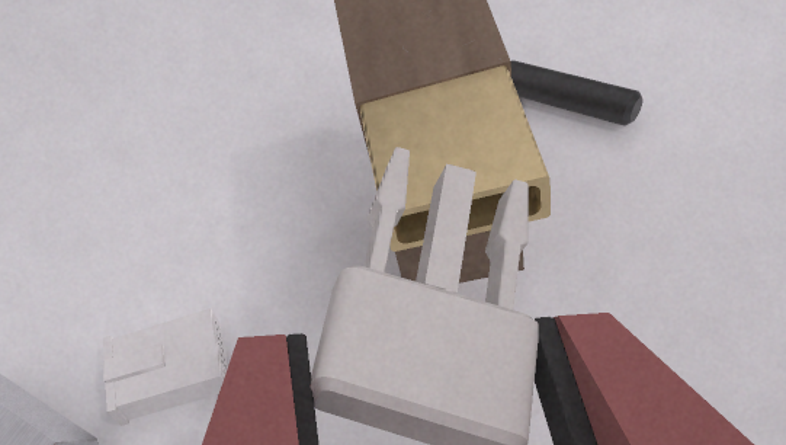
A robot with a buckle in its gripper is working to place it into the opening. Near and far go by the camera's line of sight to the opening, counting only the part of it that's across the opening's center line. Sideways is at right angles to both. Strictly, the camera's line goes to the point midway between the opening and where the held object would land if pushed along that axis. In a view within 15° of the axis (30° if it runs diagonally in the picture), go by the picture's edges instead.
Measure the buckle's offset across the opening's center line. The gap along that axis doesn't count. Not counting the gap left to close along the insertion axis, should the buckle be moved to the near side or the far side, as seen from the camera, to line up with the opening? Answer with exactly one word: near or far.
far

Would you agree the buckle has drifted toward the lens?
Yes

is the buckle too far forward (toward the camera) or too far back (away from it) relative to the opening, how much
too far forward, 13.9 mm

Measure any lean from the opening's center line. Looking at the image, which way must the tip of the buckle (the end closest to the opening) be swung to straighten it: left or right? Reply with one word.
left

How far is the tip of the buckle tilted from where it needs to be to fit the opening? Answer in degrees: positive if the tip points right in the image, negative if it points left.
+18.9°

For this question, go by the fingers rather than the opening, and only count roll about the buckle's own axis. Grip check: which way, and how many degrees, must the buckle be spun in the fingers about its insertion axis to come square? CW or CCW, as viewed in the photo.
CCW 9.9°

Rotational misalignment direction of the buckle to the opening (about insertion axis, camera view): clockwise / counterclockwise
clockwise

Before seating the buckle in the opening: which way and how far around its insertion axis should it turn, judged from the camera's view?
counterclockwise 24.8°

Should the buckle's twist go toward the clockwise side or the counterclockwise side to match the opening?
counterclockwise
